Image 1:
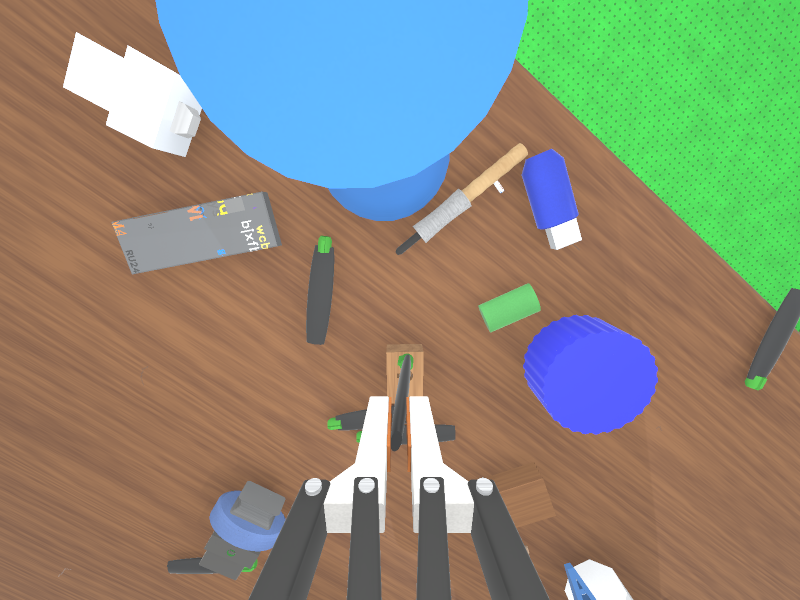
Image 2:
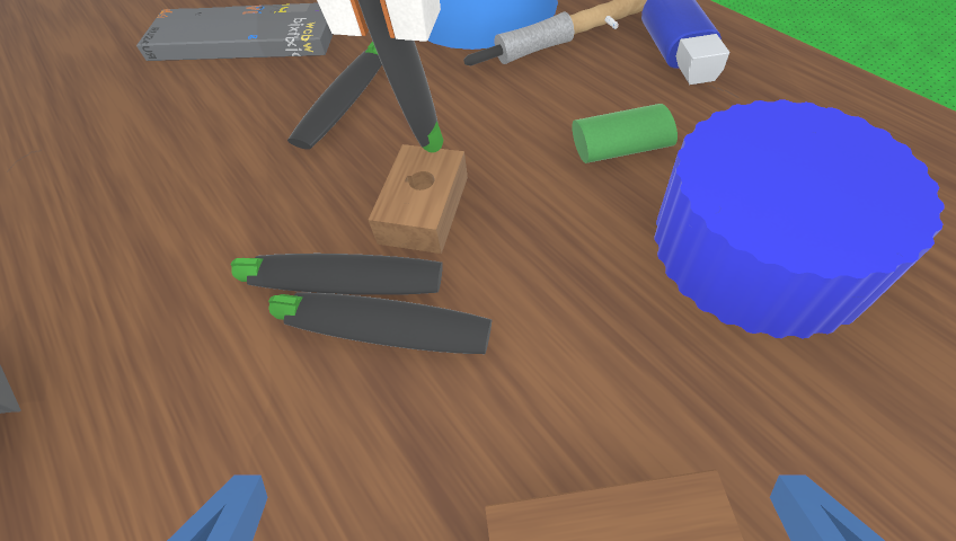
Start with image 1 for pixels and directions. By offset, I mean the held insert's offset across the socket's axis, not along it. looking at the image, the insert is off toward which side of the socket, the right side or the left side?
the right side
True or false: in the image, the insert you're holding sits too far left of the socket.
False
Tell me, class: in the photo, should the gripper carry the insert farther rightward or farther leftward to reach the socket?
It should carry it farther leftward.
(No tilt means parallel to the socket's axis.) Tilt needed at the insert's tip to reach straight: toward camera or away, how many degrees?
Away, 6°
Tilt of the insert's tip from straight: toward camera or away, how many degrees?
Toward, 6°
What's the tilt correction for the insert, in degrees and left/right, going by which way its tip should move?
6° left
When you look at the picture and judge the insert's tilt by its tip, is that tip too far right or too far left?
The tip is too far right.
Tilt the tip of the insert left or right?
Left
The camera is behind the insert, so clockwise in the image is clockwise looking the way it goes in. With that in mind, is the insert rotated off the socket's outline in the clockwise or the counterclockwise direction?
It's rotated off in the clockwise direction.
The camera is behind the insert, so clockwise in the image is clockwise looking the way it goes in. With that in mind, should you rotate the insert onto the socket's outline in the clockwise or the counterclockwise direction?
Rotate it in the counterclockwise direction.
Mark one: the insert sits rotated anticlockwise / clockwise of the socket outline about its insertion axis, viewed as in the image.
clockwise
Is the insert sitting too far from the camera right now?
No
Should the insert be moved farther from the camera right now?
Yes
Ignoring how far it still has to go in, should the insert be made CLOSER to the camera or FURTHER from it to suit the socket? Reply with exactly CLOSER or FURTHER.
FURTHER
